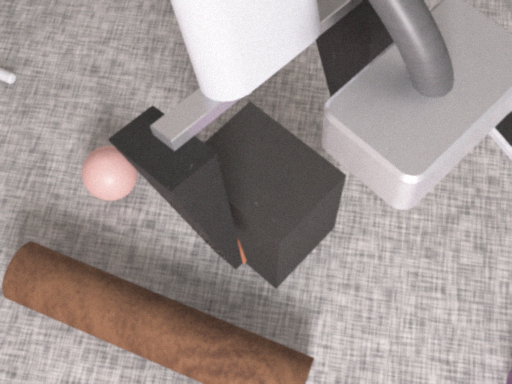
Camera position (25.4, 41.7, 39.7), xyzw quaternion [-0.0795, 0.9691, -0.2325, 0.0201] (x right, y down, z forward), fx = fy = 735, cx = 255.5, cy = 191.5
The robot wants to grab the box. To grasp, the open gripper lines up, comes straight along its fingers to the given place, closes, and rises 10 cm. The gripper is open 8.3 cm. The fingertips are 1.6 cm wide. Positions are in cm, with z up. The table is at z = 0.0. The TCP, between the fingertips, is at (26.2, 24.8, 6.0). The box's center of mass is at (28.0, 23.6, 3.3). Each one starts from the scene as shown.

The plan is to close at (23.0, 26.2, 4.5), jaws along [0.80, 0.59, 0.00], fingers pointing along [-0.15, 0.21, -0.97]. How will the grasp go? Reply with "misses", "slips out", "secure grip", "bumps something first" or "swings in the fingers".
slips out

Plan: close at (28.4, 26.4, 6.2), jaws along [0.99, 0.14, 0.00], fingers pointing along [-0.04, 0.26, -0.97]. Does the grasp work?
No

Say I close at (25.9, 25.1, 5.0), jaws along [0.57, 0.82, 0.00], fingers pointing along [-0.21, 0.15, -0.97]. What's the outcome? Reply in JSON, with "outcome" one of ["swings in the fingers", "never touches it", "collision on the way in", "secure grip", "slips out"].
{"outcome": "secure grip"}

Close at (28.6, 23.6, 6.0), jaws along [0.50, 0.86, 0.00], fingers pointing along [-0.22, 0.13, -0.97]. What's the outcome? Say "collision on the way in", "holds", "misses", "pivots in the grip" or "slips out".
holds

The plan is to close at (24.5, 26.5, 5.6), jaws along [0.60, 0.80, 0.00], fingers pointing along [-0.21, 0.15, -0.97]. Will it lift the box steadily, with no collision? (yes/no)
no

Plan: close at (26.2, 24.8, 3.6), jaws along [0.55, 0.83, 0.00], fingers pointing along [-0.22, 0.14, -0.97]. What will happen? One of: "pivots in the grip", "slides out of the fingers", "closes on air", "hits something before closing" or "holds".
holds

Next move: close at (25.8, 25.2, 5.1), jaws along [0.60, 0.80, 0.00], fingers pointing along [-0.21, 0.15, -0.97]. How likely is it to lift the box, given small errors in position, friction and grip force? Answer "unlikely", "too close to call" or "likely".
likely

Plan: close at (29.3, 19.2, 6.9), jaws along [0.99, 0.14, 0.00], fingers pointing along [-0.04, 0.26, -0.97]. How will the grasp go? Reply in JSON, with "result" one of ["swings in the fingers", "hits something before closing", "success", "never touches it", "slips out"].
{"result": "never touches it"}

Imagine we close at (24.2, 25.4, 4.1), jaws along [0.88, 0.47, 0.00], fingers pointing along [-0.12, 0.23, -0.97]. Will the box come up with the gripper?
No

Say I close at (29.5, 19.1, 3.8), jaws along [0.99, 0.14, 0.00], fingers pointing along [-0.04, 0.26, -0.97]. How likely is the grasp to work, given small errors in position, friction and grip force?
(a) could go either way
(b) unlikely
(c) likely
b

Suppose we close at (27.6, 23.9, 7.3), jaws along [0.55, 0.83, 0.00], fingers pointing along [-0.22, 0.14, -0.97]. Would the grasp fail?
Yes.

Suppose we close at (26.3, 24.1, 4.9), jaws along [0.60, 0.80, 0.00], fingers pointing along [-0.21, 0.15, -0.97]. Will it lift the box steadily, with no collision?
Yes

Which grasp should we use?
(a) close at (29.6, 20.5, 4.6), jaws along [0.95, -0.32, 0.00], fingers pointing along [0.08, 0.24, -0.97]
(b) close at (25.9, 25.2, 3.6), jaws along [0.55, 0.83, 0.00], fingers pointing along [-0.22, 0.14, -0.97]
(b)
